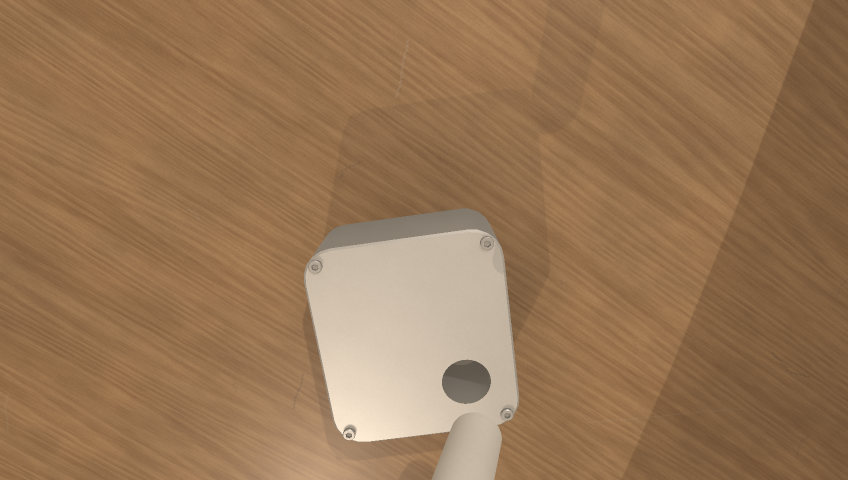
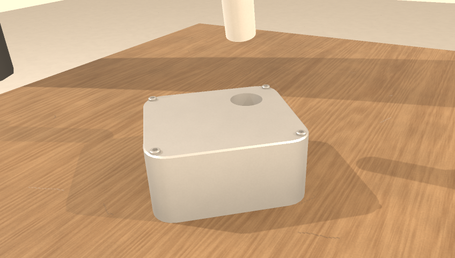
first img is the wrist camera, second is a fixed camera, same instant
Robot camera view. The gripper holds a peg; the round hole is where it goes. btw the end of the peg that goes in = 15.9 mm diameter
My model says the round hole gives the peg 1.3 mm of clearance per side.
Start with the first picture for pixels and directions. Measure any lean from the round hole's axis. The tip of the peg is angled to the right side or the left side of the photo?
It is angled to the right side.

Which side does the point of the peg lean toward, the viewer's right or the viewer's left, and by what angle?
The viewer's right, 13°

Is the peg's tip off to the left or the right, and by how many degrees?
The right, 13°

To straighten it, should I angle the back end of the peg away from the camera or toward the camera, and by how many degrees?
Away from the camera, 7 degrees

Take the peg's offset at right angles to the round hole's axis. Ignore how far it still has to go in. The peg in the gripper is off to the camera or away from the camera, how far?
To the camera, 2.4 mm.

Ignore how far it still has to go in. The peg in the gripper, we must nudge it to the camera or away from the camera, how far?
Away from the camera, 2.4 mm.

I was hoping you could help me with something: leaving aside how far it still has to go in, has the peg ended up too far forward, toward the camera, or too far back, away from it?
forward
